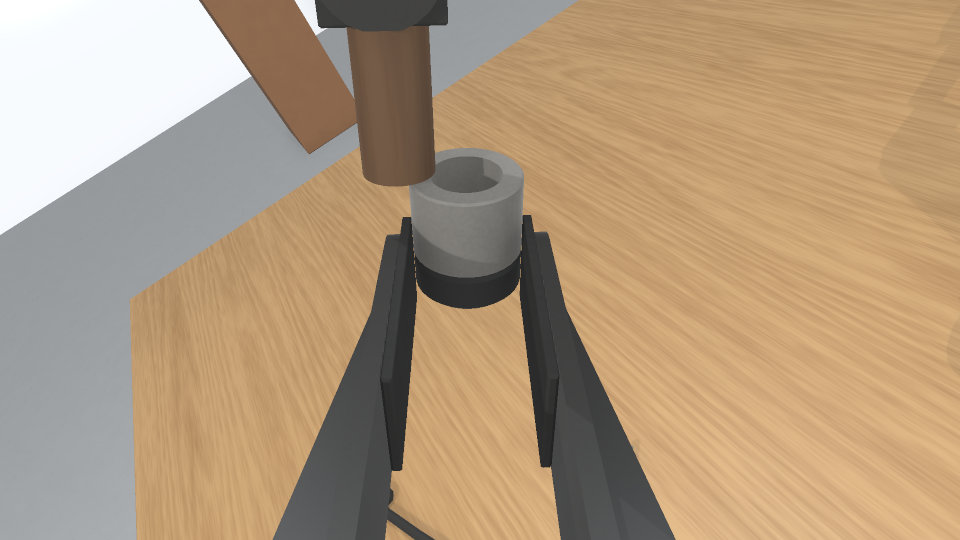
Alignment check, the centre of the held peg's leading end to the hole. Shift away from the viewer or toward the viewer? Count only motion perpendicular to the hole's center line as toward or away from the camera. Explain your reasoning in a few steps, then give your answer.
Tip at [399, 170], hole at [466, 173]
Gap along the axis ≈ 0.6 mm
Pushed straight in, it lands at [399, 173]
Its miss has a component of 2.9 px away from the viewer
Scale that way ≈ 2.8 px/mm
Offset = 2.9 / 2.8 = 1.0 mm
Answer: Toward

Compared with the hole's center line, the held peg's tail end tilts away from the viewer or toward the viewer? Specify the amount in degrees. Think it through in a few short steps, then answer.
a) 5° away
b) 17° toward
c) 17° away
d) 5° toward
If it were straight, the held peg would be seen about 61° from end-on
It's seen about 66° from end-on
Its tail end leans 66 - 61 = 5° away from the viewer, so its tip points toward the viewer
Answer: a

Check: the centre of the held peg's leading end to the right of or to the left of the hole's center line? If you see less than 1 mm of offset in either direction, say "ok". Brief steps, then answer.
Tip at [399, 170], hole at [466, 173]
Gap along the axis ≈ 0.6 mm
Pushed straight in, it lands at [399, 173]
Its miss has a component of 66.5 px to the left
Scale that way ≈ 5.65 px/mm
Offset = 66.5 / 5.65 = 11.8 mm
Answer: Left

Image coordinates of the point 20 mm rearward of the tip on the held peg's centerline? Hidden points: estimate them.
[390, 56]

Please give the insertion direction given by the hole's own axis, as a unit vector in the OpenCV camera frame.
[0.00, 0.79, 0.61]

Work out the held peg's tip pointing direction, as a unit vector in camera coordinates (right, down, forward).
[0.01, 0.84, 0.54]

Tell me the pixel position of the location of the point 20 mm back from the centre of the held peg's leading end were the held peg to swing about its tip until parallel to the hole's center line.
[389, 59]
